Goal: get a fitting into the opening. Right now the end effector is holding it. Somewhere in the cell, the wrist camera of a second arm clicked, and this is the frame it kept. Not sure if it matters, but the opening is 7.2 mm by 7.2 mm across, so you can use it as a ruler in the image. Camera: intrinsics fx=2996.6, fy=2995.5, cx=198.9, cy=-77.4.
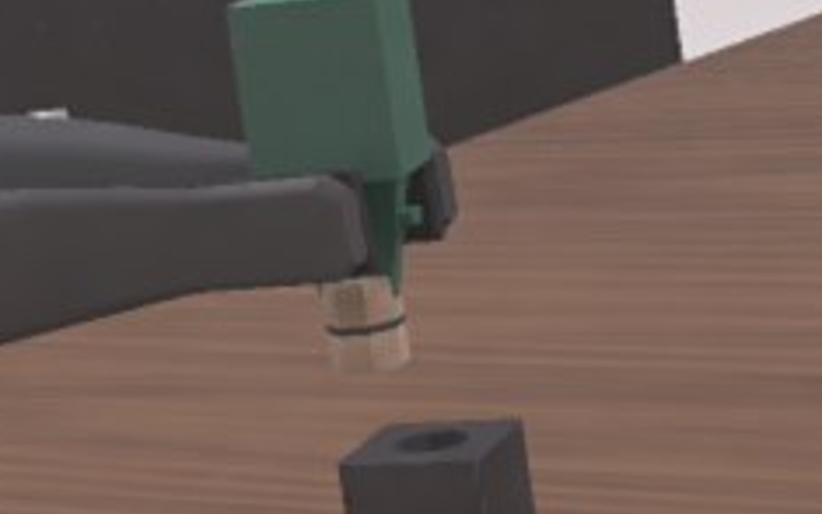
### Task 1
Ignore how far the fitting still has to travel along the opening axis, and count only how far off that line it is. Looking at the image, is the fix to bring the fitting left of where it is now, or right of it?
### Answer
The fix is to bring it right.
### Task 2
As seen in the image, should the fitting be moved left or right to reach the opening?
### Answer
Right
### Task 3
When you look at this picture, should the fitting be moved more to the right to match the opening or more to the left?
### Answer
right
